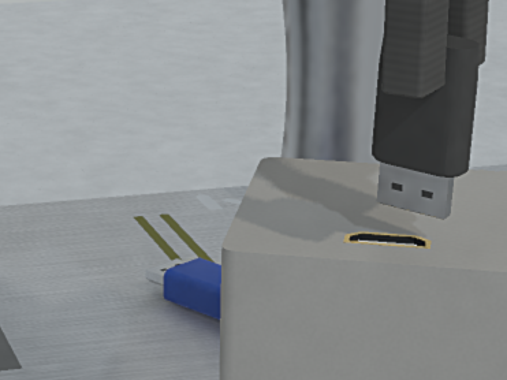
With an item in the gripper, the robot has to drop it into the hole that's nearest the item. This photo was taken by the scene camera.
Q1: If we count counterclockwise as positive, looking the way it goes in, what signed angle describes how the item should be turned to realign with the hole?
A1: 22°

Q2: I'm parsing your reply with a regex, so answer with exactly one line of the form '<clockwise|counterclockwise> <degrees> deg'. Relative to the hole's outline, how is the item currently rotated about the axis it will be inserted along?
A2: clockwise 22 deg

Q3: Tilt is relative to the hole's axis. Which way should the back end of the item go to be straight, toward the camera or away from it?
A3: Away from the camera, by 4°.

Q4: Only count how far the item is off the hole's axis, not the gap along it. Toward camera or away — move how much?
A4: 2.8 mm away from the camera.

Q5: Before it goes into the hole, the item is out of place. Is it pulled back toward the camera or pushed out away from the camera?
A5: Pulled back

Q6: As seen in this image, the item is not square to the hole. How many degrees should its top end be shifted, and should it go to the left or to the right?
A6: 2 degrees, to the left

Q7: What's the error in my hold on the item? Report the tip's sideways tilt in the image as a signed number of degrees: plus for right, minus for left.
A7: -2°
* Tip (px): (415, 208)
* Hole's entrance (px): (387, 239)
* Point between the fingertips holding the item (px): (434, 77)
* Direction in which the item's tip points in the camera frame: [-0.03, 0.95, 0.31]
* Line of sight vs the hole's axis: 71°
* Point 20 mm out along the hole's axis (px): (392, 140)
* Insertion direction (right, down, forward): [0.00, 0.97, 0.25]
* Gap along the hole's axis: 7.7 mm
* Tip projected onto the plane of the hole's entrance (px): (413, 246)
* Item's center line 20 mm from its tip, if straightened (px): (420, 106)
